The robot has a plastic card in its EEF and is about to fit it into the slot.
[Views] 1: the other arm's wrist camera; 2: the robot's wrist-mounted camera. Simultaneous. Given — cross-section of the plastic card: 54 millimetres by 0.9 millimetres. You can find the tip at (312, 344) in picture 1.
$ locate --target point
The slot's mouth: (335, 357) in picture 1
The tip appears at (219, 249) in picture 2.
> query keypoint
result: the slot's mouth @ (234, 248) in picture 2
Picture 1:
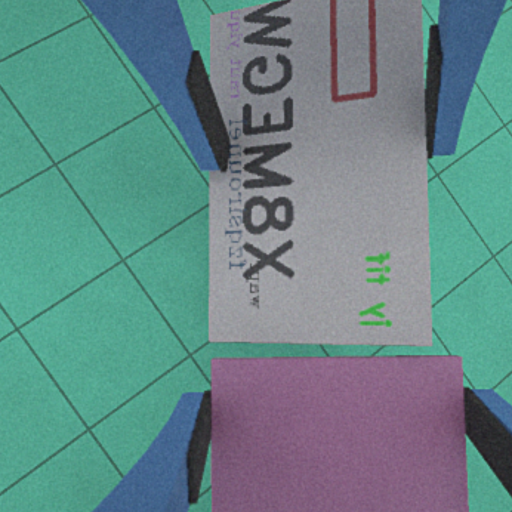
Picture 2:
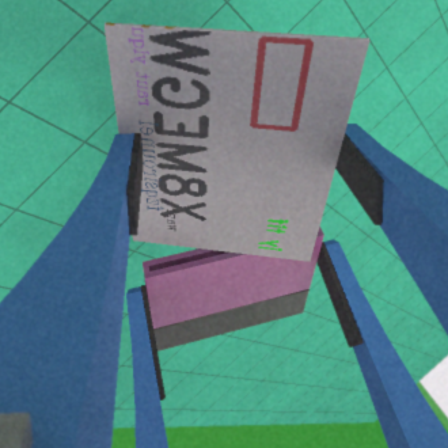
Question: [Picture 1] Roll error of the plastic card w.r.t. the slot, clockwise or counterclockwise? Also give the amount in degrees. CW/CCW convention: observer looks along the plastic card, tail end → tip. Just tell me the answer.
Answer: 20° clockwise

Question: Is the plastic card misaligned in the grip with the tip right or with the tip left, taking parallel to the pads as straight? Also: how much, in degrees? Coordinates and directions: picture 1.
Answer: 1° left

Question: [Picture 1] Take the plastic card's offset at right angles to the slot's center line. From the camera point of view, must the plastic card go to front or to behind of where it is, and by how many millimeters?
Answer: To behind, 1.5 mm

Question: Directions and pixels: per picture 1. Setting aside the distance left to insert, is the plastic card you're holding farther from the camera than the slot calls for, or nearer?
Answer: Nearer

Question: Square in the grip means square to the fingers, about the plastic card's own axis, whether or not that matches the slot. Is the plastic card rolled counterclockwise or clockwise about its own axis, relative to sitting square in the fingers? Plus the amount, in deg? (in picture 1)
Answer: 9° clockwise
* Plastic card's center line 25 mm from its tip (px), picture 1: (311, 238)
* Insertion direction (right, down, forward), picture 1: [0.01, 1.00, -0.09]
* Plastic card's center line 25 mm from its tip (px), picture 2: (222, 202)
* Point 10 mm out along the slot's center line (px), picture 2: (236, 230)
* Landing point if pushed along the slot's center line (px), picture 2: (219, 255)
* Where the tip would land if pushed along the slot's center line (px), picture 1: (313, 357)
